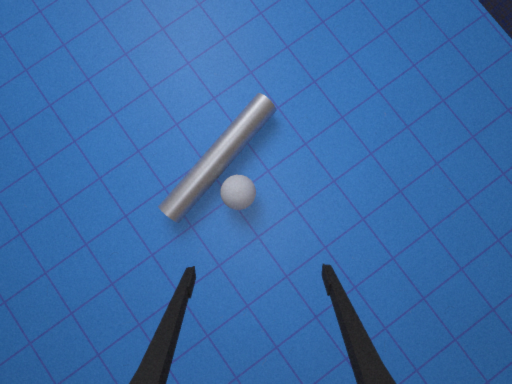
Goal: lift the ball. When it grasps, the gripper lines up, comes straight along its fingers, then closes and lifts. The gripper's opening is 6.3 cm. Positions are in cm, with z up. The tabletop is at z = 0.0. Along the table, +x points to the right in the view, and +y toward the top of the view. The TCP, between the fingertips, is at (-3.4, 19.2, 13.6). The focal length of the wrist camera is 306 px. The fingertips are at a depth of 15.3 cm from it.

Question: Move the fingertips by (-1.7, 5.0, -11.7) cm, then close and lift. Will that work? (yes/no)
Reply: yes

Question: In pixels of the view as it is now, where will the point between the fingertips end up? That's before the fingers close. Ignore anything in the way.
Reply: (239, 193)

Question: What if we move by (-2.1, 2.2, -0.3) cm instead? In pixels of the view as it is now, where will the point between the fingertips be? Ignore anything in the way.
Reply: (217, 226)

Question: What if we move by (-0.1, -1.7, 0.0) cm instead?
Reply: (256, 305)
